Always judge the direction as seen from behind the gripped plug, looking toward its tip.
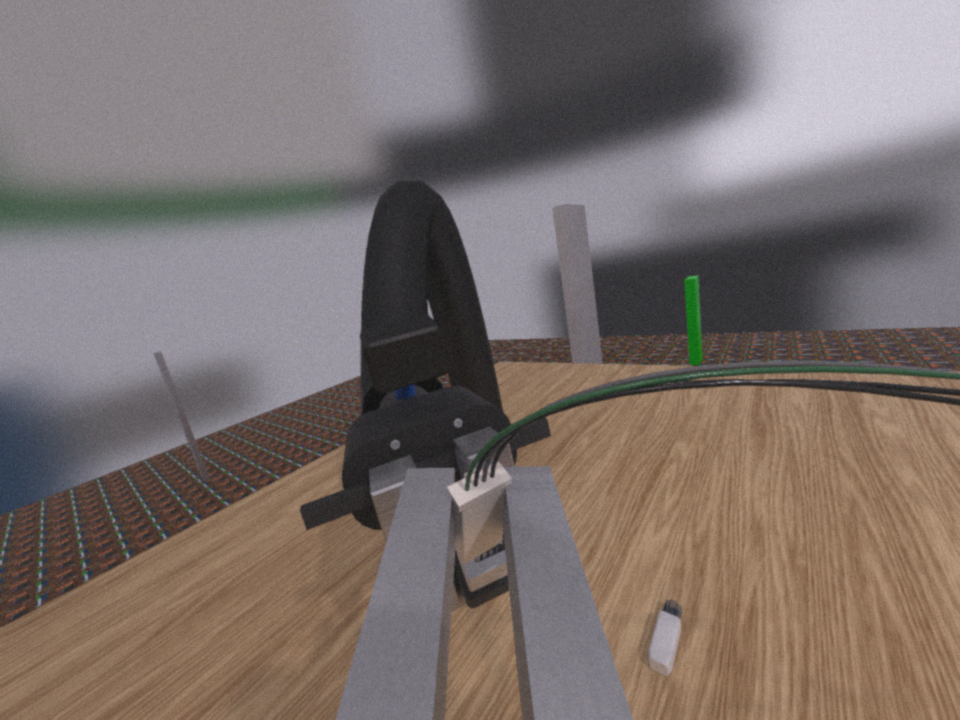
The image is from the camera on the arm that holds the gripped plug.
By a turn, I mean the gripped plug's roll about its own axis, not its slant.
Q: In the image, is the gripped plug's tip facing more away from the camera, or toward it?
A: Away
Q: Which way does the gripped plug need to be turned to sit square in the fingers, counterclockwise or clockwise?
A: Clockwise
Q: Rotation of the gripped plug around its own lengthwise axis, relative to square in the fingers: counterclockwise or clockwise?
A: Counterclockwise
